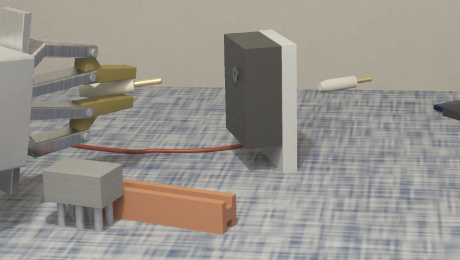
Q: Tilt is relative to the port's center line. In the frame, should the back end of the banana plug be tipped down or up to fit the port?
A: up

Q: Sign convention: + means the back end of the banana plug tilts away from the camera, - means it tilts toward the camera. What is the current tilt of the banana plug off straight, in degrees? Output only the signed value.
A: +8
